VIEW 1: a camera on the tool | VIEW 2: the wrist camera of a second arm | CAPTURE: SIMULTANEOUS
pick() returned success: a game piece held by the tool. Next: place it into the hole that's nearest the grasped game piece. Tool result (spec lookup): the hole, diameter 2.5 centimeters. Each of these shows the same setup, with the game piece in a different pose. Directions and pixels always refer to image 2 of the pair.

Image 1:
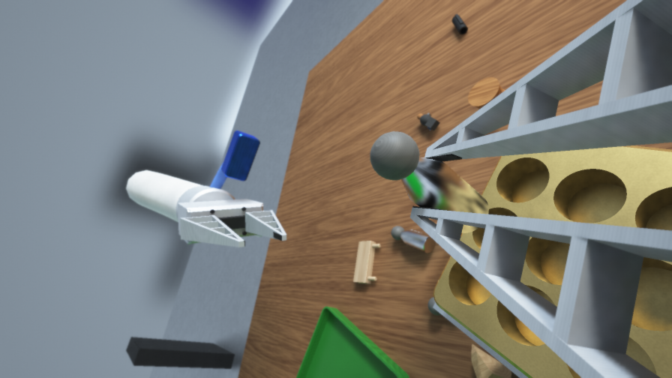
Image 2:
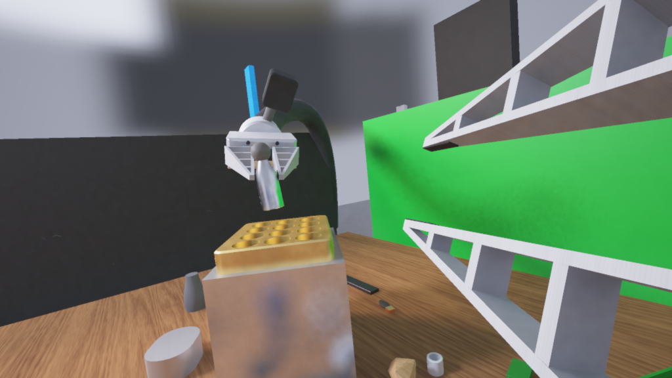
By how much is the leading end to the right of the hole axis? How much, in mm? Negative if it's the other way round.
-0.1
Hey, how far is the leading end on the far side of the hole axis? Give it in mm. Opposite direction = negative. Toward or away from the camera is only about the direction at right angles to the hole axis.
+2.0
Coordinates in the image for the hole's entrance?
(277, 240)
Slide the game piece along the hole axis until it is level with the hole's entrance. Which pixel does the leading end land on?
(277, 239)

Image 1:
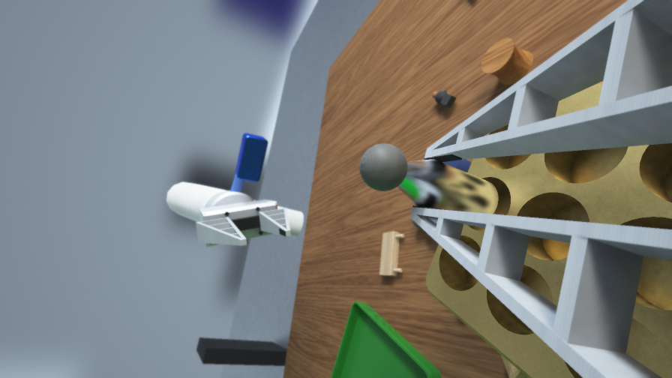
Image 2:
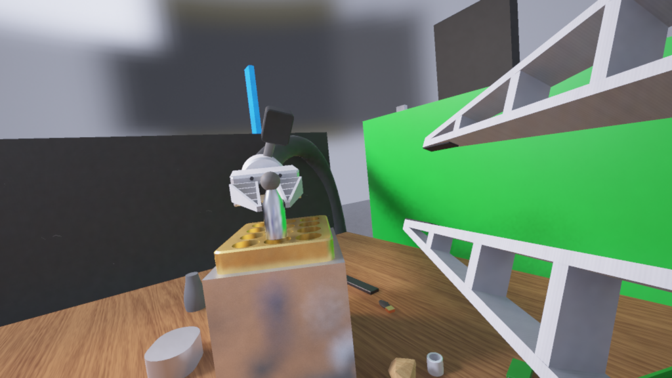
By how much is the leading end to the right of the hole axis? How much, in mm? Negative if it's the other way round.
+0.1
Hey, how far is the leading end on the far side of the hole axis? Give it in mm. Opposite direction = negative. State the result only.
-0.7
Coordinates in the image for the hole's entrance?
(277, 240)
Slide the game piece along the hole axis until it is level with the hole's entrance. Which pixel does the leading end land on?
(277, 240)

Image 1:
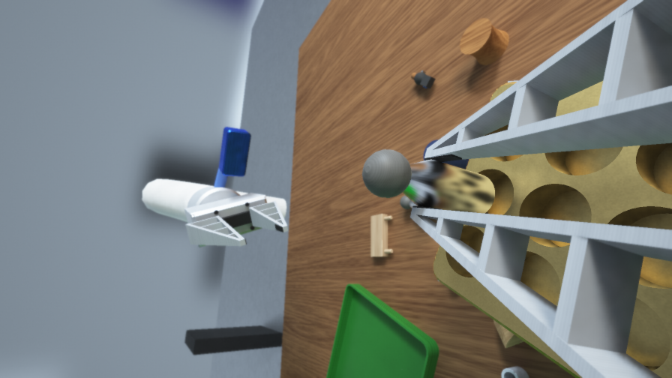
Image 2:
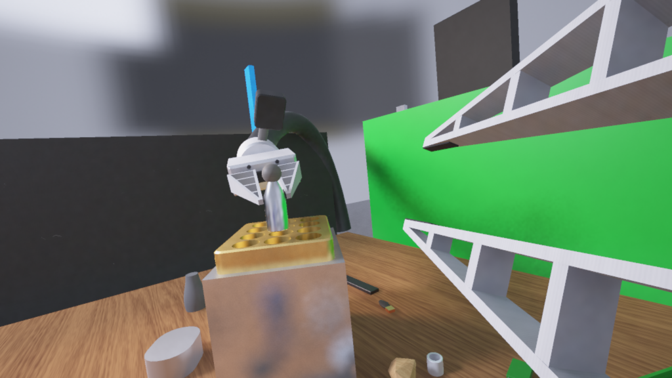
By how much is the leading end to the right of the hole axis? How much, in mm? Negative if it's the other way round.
+1.9
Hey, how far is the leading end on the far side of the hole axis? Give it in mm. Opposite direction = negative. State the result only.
+0.6
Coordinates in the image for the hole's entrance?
(277, 240)
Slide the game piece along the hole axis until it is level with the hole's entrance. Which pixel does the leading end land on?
(279, 239)

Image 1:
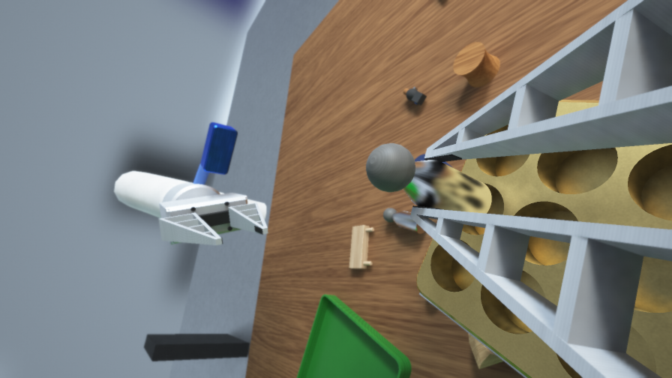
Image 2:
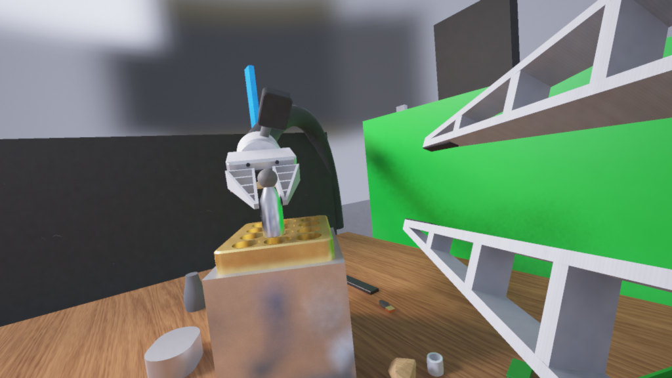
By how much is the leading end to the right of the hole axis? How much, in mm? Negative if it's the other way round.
-2.1
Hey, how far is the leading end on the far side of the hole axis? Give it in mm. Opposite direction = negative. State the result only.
-0.4
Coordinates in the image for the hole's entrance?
(277, 240)
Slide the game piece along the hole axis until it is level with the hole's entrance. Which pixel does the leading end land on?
(275, 240)

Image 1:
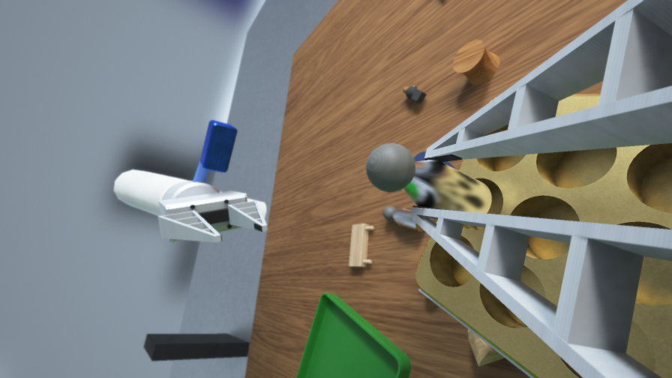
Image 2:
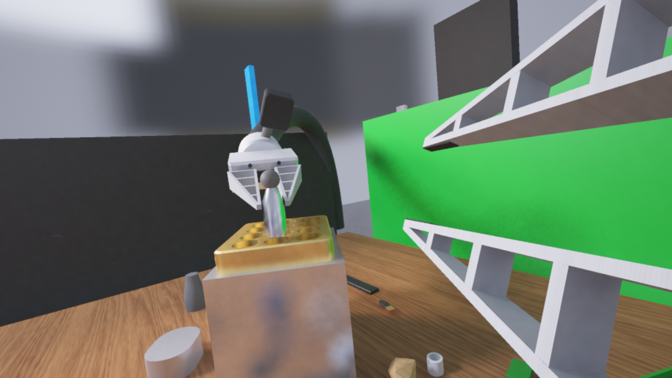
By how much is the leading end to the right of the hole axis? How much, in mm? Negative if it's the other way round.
0.0
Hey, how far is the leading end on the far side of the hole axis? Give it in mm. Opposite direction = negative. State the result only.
0.0
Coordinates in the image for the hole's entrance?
(277, 240)
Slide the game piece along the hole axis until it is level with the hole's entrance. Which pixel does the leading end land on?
(277, 240)
